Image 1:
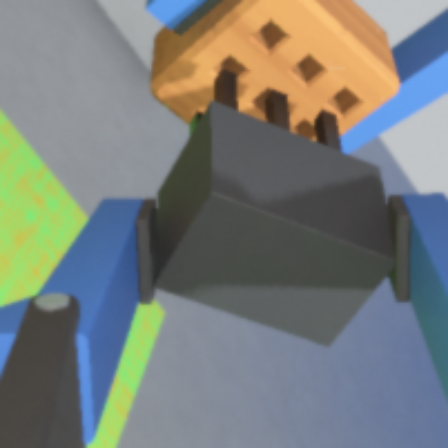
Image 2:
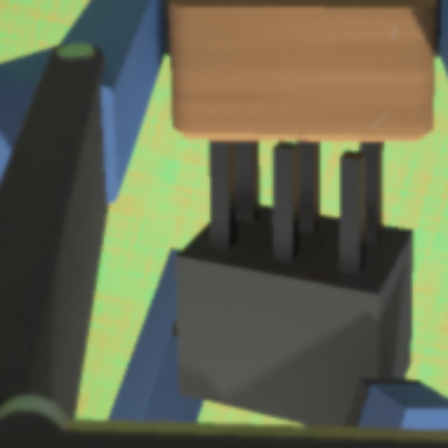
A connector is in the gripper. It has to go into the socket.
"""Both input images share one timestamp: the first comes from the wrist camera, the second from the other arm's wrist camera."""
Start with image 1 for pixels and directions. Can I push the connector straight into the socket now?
No. Turn the connector 19° clockwise, as seen from its rear end. Shift the connector 5.9 mm right and 2.4 mm toward the camera. Then push it straight in.
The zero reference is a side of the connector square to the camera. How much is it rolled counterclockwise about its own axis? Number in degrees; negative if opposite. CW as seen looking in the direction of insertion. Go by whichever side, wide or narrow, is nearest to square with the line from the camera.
-31
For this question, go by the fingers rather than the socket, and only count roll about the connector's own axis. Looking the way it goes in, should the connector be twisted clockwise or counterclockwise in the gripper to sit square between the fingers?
It should be twisted counterclockwise in the gripper.
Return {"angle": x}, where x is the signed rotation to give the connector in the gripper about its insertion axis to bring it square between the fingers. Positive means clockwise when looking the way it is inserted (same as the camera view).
{"angle": -29}
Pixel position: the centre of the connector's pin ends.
(262, 118)
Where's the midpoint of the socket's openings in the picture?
(287, 87)
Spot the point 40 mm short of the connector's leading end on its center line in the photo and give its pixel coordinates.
(271, 244)
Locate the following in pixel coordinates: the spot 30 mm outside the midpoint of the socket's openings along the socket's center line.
(296, 172)
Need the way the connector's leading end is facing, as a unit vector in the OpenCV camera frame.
[0.01, -0.62, 0.78]
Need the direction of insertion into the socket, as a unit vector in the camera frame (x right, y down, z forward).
[0.01, -0.62, 0.78]
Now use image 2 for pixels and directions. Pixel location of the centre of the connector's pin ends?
(297, 133)
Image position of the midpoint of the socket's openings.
(307, 105)
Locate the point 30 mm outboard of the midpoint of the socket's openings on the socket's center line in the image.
(307, 267)
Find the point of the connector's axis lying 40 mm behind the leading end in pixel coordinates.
(297, 339)
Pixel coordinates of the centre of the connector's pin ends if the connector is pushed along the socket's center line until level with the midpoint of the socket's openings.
(297, 93)
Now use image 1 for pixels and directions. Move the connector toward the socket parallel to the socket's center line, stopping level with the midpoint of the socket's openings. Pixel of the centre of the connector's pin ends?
(261, 99)
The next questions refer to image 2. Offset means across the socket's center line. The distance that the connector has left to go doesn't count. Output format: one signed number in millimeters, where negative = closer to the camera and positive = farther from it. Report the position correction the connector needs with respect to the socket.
-6.1
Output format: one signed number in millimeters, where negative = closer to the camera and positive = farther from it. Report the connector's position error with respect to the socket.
6.1
